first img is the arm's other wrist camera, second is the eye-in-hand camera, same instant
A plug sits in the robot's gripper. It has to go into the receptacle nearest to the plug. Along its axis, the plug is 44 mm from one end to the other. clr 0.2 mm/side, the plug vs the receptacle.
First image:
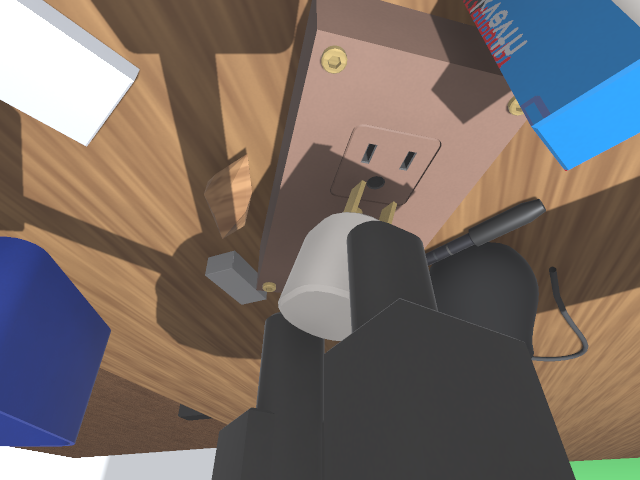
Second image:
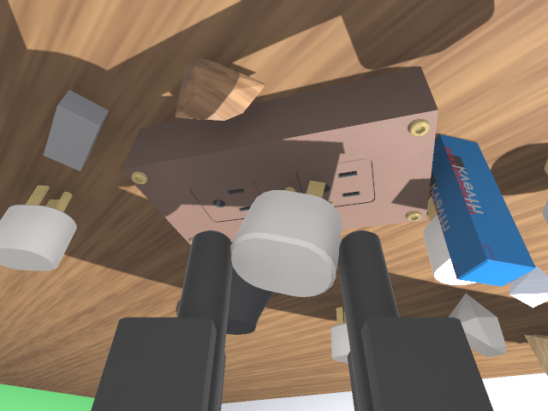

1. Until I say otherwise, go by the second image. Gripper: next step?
Tilt the plug's rear end 9 degrees right and 17 degrees away from the camera, pivoting on its tip. Turn it 16 degrees counterclockwise, as seen from its rear end. Shift the plug 13.8 mm right and 1.3 mm toward the camera. Then guide it straight in.
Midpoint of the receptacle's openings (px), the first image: (382, 169)
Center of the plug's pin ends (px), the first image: (365, 202)
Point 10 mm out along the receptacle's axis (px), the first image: (386, 192)
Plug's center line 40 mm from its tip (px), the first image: (331, 305)
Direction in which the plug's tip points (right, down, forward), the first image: [0.31, -0.78, 0.54]
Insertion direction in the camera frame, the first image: [-0.02, -0.80, 0.59]
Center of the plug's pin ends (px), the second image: (303, 193)
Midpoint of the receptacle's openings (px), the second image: (336, 186)
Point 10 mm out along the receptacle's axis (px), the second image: (338, 205)
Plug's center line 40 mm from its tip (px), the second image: (282, 259)
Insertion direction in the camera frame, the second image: [0.05, -0.79, 0.61]
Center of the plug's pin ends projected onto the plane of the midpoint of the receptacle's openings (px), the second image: (303, 190)
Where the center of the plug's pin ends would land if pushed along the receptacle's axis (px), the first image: (365, 198)

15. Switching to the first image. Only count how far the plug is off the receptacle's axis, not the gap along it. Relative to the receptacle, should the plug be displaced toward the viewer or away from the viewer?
Toward the viewer

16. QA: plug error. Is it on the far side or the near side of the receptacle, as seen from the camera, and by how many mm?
Far side, 12.0 mm
